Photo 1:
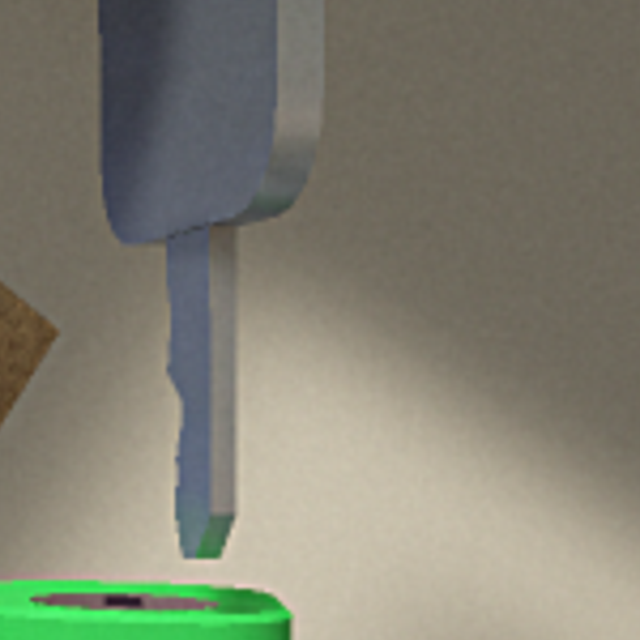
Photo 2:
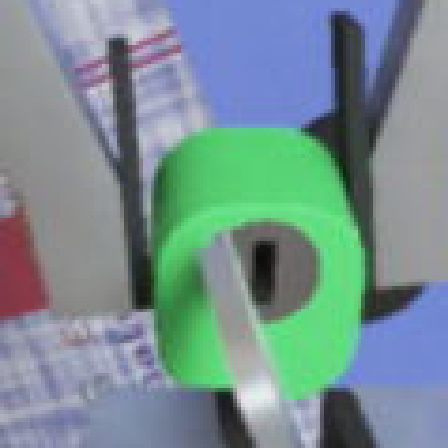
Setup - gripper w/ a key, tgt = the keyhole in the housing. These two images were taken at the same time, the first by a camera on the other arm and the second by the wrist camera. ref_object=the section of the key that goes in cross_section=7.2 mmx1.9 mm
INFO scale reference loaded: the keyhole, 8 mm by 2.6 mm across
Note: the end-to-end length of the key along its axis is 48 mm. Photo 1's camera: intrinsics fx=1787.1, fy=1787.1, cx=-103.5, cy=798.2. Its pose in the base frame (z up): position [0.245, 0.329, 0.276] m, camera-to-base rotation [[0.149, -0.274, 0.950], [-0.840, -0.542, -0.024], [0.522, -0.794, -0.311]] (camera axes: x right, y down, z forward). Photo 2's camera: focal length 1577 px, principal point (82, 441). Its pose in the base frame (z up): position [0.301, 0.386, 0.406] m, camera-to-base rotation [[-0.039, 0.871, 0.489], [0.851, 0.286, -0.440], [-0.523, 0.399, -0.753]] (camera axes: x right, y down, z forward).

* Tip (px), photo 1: (201, 557)
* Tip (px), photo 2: (224, 246)
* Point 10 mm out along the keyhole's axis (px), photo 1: (130, 457)
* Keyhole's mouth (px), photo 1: (123, 602)
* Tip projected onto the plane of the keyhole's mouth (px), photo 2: (221, 231)
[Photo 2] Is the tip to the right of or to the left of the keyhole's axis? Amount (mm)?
Left, 3.7 mm
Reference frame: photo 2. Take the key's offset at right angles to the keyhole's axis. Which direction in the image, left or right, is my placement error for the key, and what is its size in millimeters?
Left, 3.7 mm
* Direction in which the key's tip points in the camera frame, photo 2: [-0.05, -0.55, 0.83]
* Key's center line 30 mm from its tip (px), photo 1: (199, 81)
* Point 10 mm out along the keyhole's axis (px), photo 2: (271, 316)
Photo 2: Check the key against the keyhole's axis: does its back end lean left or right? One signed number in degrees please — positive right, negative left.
3
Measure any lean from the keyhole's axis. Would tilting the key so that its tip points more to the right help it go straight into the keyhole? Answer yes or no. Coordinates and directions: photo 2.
yes
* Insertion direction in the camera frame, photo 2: [0.01, -0.55, 0.83]
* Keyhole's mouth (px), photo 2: (263, 272)
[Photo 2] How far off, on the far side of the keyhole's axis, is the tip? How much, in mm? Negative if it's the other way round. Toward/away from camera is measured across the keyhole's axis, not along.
-6.0
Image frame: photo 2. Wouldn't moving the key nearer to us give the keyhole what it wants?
No
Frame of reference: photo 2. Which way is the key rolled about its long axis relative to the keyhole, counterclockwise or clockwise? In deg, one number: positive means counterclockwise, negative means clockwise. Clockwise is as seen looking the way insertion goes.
21
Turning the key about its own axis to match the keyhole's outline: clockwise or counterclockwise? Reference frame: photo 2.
Clockwise
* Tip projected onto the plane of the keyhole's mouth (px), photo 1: (198, 611)
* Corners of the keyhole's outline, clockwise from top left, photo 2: (253, 240), (277, 240), (272, 304), (249, 304)
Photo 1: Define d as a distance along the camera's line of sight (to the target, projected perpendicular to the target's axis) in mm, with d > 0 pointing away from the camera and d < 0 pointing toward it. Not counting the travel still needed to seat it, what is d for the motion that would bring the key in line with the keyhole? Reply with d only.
4.9
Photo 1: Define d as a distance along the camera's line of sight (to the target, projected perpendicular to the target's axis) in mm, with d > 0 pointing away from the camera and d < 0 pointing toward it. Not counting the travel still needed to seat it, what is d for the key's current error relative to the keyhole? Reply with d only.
-4.9
